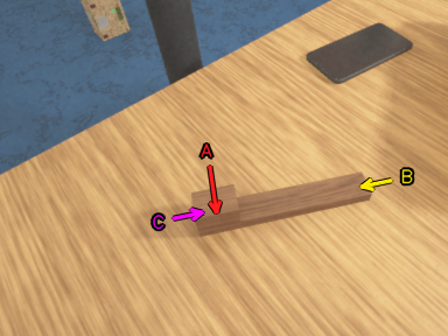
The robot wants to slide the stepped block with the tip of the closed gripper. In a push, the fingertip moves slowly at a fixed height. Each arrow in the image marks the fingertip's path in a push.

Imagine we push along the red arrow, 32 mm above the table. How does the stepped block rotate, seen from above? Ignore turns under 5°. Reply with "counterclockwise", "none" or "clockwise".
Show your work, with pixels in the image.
The push goes from (209, 167) to (216, 212).
In the image, it goes mostly down.
The center of mass is at (264, 204). Projected to the push's height, it's at (264, 193).
The push's line passes left of the center of mass.
Pushing down, left of the center of mass, turns it counterclockwise.
Answer: counterclockwise
